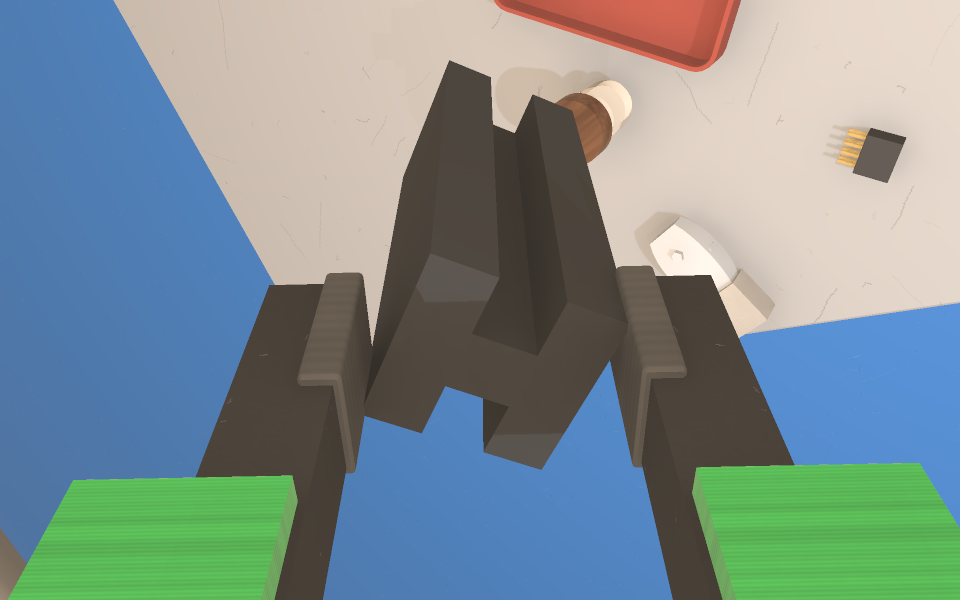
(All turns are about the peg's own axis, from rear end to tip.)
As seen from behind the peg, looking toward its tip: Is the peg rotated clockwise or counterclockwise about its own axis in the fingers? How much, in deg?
Clockwise, 24°
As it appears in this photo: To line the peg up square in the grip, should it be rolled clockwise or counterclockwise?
Counterclockwise
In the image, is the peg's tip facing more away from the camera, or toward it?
Away
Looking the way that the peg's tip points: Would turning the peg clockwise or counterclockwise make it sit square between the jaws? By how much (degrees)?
Counterclockwise, 24°
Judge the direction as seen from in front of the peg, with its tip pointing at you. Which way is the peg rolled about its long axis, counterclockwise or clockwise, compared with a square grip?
Counterclockwise
